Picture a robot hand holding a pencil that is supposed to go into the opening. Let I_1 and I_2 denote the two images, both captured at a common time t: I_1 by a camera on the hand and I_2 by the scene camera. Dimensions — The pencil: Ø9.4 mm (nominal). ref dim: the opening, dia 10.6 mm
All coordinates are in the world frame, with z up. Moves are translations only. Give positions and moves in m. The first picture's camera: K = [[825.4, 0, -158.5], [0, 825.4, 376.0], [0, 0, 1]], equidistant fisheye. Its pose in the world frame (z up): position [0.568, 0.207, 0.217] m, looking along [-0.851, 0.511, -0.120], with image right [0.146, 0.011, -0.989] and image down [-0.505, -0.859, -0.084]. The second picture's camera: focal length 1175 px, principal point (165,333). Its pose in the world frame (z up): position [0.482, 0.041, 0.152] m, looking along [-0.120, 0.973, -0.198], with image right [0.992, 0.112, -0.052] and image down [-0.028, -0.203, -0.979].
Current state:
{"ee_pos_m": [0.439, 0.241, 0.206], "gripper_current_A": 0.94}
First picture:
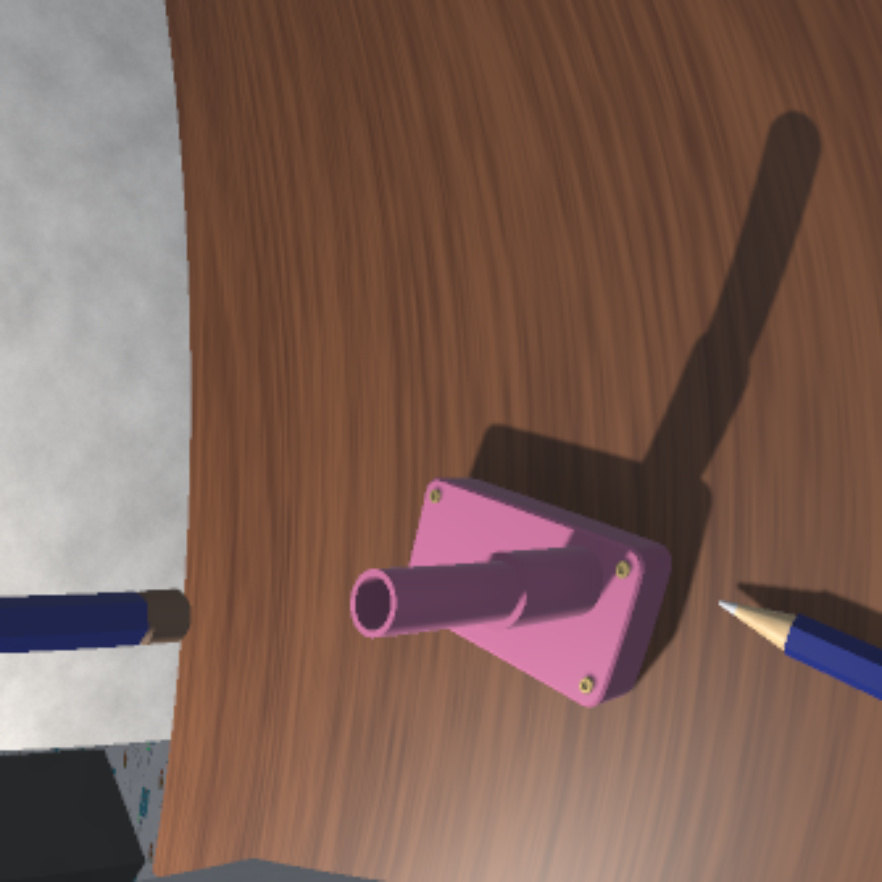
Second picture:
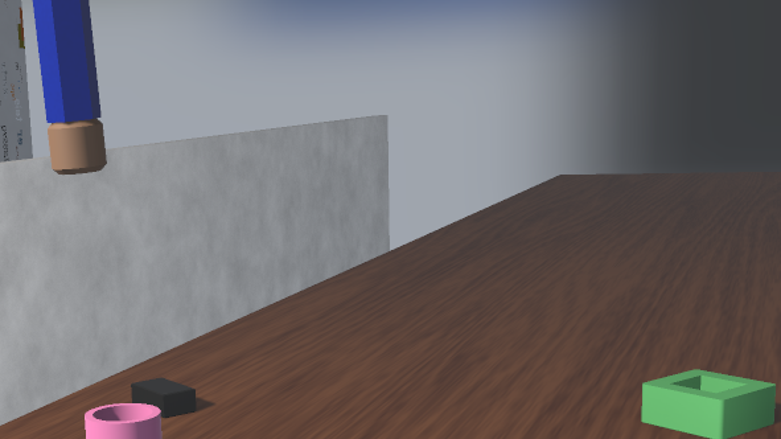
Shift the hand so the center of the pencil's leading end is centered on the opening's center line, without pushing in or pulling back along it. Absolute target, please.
[0.444, 0.240, 0.206]
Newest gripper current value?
0.94 A
